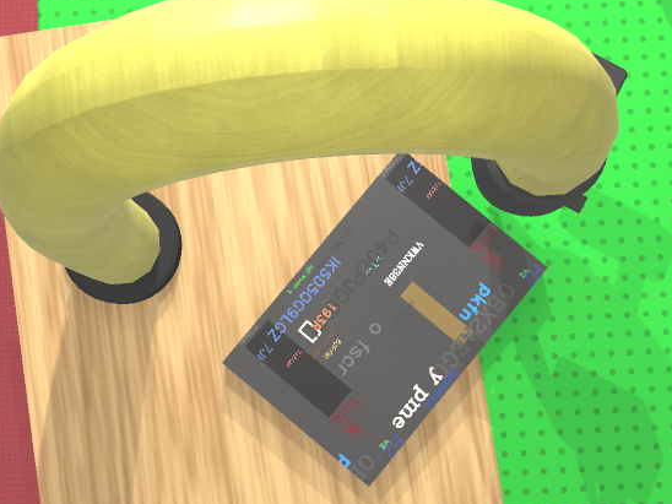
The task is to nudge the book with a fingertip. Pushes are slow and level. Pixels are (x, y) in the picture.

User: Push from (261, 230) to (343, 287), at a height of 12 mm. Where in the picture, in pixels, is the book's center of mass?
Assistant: (384, 315)

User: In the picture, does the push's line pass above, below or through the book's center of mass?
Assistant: Through it

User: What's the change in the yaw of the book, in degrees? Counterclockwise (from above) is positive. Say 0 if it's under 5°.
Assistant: 0
